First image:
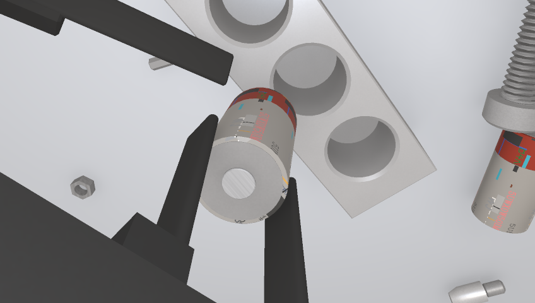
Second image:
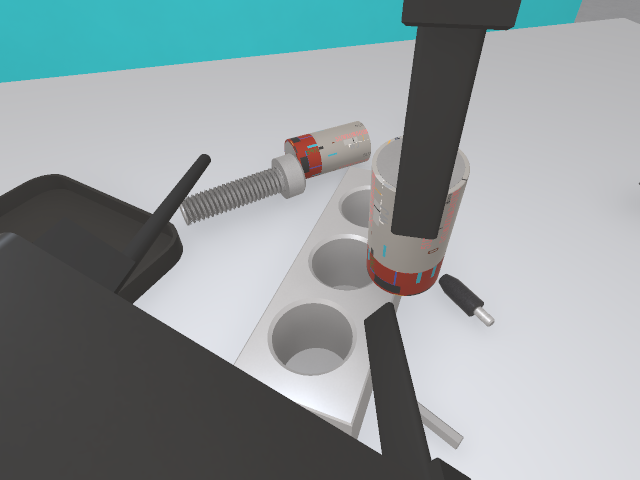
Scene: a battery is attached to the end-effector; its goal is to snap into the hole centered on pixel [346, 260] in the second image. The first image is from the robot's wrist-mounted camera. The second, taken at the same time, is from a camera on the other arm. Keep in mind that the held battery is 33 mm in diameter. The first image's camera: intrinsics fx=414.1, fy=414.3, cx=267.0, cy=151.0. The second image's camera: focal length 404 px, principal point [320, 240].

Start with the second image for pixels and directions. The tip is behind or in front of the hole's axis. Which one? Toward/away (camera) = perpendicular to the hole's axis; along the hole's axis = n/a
In front

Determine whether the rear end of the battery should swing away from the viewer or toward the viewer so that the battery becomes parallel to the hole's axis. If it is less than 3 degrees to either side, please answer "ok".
Away

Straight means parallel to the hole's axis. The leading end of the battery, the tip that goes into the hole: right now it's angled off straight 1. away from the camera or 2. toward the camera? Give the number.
1

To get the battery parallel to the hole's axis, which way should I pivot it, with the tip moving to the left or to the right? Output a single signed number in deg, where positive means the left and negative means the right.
1

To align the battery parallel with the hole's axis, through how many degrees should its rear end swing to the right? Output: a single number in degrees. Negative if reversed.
1

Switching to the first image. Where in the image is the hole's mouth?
[310, 83]

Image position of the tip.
[261, 121]

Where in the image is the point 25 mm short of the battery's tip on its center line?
[254, 141]

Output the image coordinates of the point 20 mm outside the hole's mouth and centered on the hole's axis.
[313, 99]

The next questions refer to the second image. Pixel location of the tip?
[402, 265]

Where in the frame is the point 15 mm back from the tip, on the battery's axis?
[405, 245]

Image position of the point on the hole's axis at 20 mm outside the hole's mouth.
[347, 230]

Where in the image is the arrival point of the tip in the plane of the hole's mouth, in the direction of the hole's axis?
[400, 276]

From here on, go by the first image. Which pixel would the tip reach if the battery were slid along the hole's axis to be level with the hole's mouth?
[262, 114]

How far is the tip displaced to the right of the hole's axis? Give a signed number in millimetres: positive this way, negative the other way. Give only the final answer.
-23

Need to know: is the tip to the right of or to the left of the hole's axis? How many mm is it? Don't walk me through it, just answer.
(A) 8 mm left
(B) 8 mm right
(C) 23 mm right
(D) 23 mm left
D

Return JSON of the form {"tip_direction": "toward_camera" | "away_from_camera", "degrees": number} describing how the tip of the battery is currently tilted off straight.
{"tip_direction": "away_from_camera", "degrees": 5}

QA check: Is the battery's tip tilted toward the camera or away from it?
The tip is tilted 5° away from the camera.
